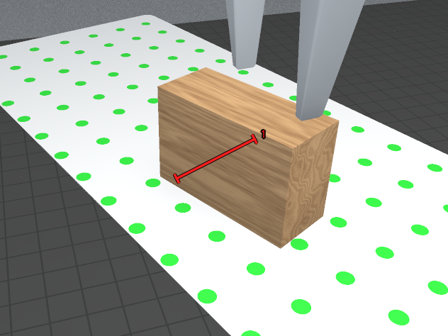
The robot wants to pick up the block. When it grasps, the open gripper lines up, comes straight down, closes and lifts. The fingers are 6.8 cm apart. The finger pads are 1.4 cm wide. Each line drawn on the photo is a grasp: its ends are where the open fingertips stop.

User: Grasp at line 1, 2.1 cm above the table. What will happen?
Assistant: It's held firmly, and lifts cleanly.
